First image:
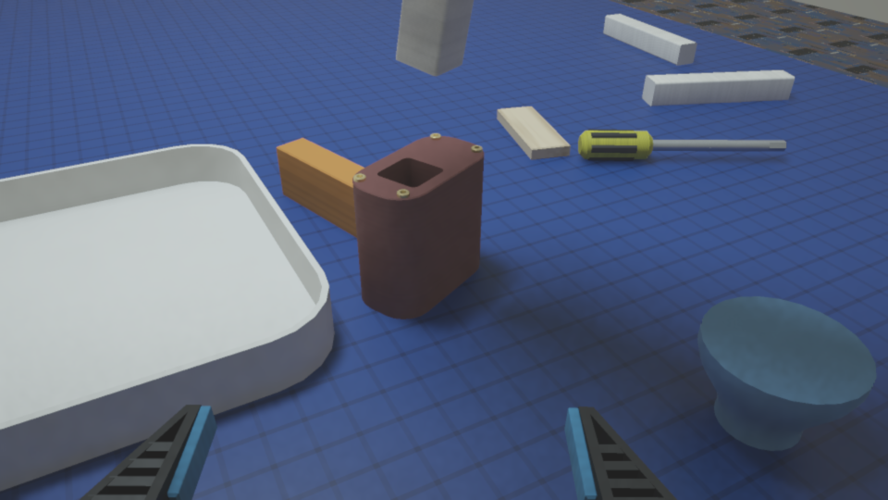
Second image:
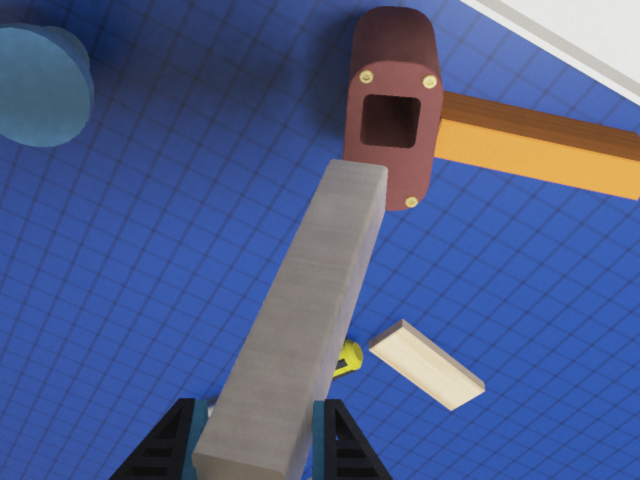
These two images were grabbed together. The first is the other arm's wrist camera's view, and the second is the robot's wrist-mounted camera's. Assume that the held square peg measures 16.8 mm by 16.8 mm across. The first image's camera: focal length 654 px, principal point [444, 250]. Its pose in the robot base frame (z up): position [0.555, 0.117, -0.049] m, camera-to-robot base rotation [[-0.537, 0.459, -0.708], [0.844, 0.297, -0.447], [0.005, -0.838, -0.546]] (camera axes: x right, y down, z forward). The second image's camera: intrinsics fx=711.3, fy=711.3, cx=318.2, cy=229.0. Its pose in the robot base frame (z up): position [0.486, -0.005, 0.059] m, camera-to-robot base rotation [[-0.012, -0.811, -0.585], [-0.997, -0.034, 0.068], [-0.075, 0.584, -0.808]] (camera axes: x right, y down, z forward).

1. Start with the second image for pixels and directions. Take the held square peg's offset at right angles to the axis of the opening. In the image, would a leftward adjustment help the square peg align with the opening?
No
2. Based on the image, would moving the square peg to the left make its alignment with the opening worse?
Yes
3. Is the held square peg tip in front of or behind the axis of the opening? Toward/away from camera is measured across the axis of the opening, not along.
in front
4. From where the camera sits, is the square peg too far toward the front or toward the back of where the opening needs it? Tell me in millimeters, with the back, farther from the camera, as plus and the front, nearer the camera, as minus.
-1.2 mm
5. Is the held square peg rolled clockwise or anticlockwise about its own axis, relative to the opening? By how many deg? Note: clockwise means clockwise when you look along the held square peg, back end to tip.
anticlockwise, 3°
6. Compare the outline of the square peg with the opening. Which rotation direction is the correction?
Clockwise
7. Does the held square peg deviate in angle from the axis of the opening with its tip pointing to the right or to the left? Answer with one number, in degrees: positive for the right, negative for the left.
10
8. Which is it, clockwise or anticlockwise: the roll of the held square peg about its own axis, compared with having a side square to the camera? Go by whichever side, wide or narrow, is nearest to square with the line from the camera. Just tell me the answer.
anticlockwise
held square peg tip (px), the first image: [429, 61]
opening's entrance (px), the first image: [410, 172]
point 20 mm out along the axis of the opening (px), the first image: [409, 121]
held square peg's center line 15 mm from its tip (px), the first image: [436, 16]
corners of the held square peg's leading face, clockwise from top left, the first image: [393, 58], [423, 47], [463, 64], [435, 77]
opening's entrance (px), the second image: [389, 121]
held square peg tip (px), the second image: [357, 187]
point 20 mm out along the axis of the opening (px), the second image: [390, 151]
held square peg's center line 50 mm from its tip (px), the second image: [313, 301]
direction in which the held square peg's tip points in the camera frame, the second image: [0.25, -0.57, 0.78]
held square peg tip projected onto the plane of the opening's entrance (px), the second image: [361, 118]
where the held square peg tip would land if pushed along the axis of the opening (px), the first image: [430, 179]
